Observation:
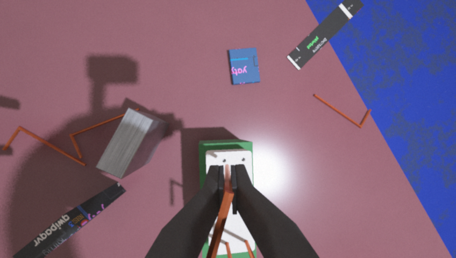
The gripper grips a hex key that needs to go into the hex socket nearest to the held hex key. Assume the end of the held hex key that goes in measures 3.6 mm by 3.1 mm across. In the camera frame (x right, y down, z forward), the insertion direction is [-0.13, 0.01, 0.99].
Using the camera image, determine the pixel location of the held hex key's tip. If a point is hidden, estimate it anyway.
x=227, y=165
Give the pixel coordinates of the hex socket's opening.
x=224, y=160
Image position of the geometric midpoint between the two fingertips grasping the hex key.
x=227, y=177
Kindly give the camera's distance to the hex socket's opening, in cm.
17.5 cm
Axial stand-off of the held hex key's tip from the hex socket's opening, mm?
Can't tell exactly from nearly end-on: probably 10 to 29 mm. A look from the side would help.
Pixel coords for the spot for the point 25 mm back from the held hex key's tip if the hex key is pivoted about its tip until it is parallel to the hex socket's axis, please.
x=231, y=172
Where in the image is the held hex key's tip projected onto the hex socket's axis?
x=227, y=164
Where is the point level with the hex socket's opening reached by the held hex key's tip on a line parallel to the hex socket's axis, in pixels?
x=224, y=161
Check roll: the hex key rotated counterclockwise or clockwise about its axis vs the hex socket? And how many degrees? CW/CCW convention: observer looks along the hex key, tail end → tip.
Unclear from this view: probably between 58.0 deg clockwise and 1.0 deg clockwise. I'd look again from closer, or from another side.
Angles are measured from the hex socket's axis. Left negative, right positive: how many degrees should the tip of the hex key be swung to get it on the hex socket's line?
-6.8°
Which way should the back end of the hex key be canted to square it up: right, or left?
It should be canted right.
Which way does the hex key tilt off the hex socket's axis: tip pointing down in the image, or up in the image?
down
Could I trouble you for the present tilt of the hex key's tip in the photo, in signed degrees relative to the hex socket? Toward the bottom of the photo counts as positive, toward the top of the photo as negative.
+2.9°
